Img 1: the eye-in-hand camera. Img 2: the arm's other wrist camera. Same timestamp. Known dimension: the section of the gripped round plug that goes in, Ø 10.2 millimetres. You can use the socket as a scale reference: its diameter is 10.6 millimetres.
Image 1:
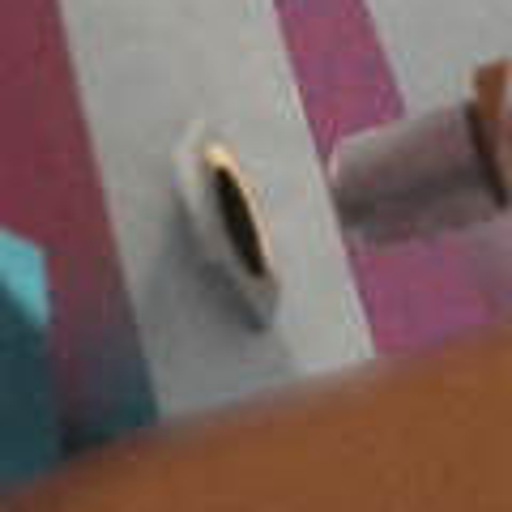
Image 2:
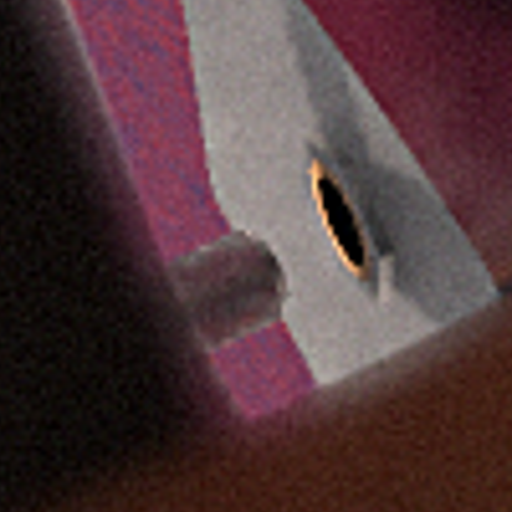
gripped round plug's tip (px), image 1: [344, 203]
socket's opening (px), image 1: [239, 221]
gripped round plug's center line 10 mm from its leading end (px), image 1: [457, 166]
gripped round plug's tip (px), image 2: [272, 268]
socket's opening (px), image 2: [340, 221]
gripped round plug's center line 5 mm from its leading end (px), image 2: [230, 288]
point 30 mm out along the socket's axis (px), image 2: [89, 333]
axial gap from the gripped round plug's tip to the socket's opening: 9.9 mm
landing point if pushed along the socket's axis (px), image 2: [354, 231]
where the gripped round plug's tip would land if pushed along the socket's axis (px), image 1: [235, 241]
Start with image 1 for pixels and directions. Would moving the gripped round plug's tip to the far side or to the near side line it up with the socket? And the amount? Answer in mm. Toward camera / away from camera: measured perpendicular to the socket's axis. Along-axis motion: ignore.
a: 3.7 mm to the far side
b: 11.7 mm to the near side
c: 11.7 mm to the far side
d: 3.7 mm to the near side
a
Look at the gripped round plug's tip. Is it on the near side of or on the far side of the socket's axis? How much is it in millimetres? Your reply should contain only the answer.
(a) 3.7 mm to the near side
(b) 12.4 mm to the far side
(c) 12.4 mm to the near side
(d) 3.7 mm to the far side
a
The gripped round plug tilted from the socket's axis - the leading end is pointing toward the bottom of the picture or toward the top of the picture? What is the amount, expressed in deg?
up, 1°
